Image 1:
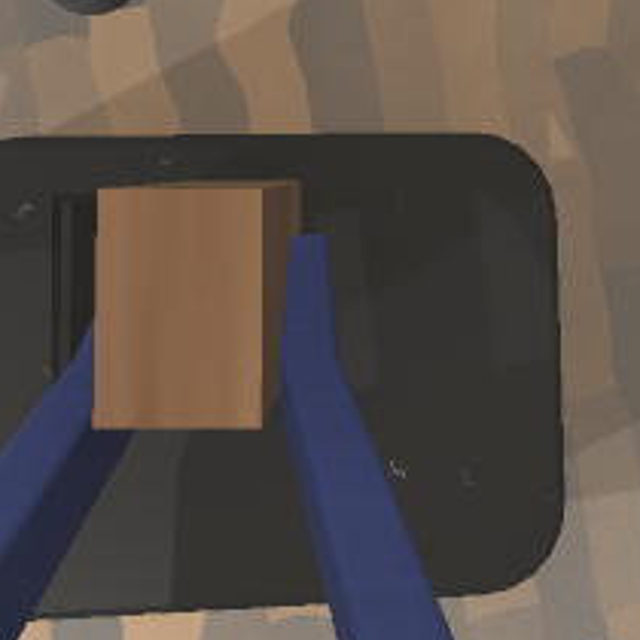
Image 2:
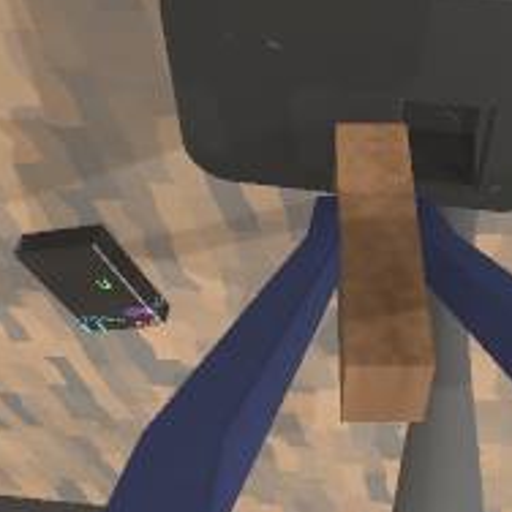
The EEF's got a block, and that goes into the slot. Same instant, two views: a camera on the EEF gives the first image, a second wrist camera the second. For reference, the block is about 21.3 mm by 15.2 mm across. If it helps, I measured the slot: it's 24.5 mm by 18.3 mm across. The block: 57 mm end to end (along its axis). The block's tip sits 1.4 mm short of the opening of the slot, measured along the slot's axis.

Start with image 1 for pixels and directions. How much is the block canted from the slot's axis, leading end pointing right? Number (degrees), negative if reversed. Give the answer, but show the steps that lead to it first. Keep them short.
Leading end at [245, 260]
50 mm back along its center line: [190, 299]
If it were straight, that would be at [272, 301]
The difference has a component of 81.6 px left
At about 10.42 px/mm, that's 81.6 / 10.42 = 7.8 mm
Its back end leans asin(7.8 / 50) = 9° that way, so its leading end points right
Final answer: 9
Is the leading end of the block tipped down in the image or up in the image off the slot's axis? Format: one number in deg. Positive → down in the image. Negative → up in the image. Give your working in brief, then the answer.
Leading end at [245, 260]
50 mm back along its center line: [190, 299]
If it were straight, that would be at [272, 301]
The difference has a component of 2.7 px up in the image
At about 10.57 px/mm, that's 2.7 / 10.57 = 0.3 mm
Its back end leans asin(0.3 / 50) = 0° that way
Final answer: 0
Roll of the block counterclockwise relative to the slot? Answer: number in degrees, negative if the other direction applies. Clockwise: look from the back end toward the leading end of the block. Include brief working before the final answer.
Across its leading end, its midline runs from [244, 340] to [245, 181]
Matched to the slot, that would run from [245, 340] to [244, 181]
So it's rolled about 1° clockwise
Final answer: -1
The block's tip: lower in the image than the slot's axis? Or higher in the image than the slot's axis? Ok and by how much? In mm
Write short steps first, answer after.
Leading end at [245, 260], slot at [129, 291]
Gap along the axis ≈ 1.4 mm
Pushed straight in, it lands at [244, 259]
Its miss has a component of 30.8 px up in the image
Scale that way ≈ 7.47 px/mm
Offset = 30.8 / 7.47 = 4.1 mm
Final answer: 4.1 mm higher
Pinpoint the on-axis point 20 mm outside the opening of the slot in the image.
[122, 308]
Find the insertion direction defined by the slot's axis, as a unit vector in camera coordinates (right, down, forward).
[-0.12, 0.10, 0.99]
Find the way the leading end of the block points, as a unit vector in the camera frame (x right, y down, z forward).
[0.03, 0.11, 0.99]
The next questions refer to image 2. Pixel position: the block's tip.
[368, 157]
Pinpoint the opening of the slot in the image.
[440, 148]
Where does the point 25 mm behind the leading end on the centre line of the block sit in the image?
[374, 247]
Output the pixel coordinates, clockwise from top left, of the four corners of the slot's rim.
[402, 103], [490, 112], [474, 189], [394, 180]
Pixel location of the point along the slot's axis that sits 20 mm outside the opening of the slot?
[435, 218]
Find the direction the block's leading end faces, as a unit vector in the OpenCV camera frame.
[0.00, -0.73, 0.69]
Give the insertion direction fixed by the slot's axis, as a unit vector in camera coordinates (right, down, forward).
[0.16, -0.71, 0.68]
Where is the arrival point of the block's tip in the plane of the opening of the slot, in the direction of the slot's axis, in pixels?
[368, 152]
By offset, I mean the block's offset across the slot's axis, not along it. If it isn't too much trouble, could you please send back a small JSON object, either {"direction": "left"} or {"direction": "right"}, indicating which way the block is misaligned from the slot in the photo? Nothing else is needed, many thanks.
{"direction": "left"}
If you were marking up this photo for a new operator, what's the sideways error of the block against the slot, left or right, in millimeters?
Left, 15.6 mm
